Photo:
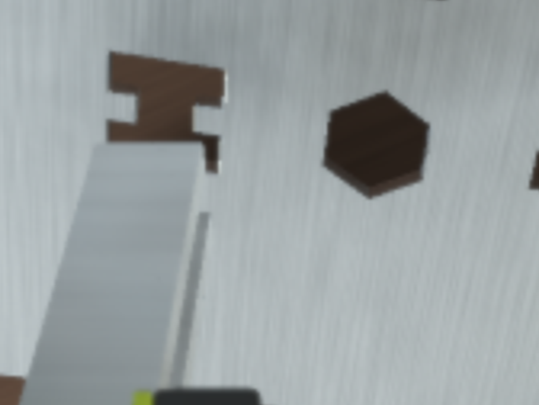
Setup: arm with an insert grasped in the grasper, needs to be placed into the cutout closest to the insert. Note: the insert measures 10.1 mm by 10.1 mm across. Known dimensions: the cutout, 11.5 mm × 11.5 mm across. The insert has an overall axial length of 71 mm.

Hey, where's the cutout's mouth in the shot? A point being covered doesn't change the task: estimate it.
[165, 115]
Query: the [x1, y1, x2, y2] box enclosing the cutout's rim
[107, 53, 224, 173]
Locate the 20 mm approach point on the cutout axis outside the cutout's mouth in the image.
[142, 213]
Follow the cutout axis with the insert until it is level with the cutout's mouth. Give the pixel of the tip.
[169, 130]
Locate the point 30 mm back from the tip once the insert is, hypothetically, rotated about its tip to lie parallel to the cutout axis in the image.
[117, 367]
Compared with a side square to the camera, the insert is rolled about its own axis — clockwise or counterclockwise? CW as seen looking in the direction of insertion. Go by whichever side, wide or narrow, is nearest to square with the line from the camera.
counterclockwise
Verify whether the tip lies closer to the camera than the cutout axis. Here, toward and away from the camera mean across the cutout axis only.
no
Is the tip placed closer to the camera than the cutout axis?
no
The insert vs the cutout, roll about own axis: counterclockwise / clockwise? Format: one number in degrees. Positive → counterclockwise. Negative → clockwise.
10
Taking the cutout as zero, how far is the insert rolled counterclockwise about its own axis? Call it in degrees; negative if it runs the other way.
10
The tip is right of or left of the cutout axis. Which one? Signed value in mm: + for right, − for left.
1
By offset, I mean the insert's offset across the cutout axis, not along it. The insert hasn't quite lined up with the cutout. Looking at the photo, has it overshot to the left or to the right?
It has overshot to the right.
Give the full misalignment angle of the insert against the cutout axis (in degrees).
0°
